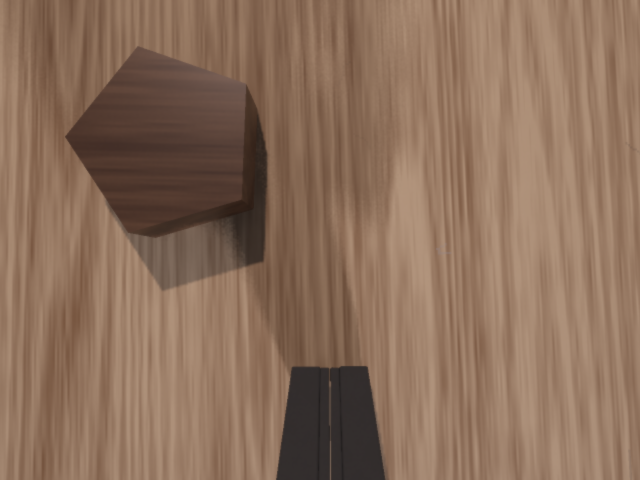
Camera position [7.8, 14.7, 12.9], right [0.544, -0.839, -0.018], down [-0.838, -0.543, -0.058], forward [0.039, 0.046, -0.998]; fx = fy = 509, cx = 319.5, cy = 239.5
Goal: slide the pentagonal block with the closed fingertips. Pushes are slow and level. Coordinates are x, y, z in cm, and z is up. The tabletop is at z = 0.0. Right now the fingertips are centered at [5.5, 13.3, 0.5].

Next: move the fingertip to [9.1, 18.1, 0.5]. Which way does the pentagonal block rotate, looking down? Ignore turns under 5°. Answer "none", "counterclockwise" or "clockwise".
counterclockwise
